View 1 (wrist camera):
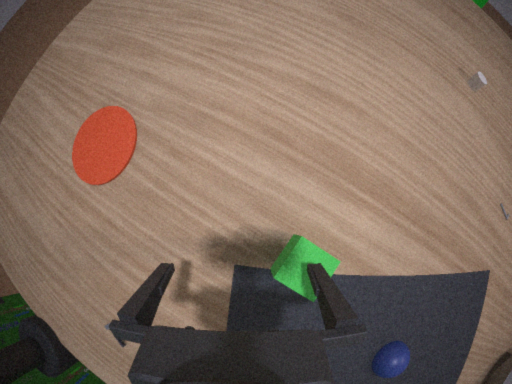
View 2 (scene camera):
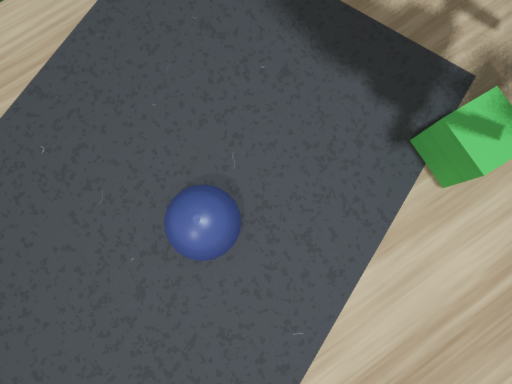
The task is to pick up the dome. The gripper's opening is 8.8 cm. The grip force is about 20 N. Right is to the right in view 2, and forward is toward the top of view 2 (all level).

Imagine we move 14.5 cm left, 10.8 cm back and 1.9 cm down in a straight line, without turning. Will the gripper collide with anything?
No.
